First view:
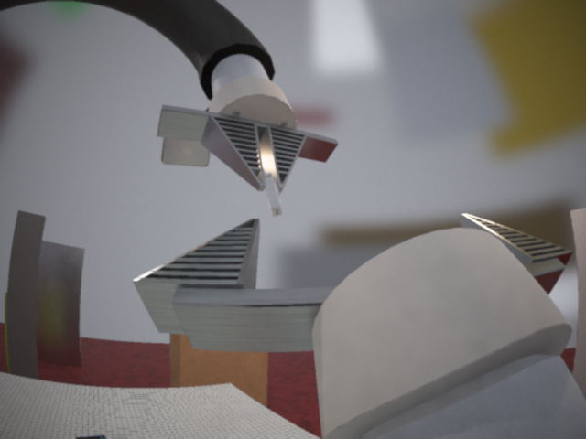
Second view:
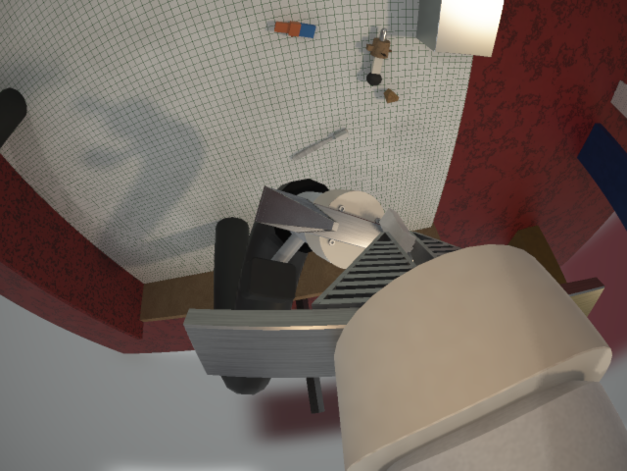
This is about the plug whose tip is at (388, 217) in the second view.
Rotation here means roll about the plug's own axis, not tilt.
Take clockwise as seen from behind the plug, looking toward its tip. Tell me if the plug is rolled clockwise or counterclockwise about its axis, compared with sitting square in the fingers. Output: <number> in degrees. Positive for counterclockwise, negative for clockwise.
-28.7
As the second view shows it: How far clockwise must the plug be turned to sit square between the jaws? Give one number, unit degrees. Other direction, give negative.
-28.7
